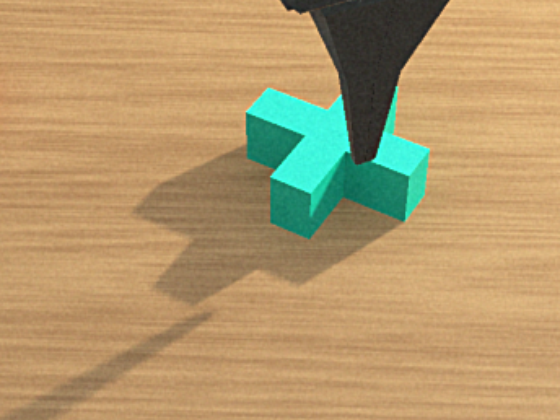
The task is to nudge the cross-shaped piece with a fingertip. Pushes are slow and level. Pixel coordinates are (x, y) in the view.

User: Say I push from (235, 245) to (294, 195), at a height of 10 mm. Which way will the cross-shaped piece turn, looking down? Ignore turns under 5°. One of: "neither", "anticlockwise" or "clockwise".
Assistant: neither
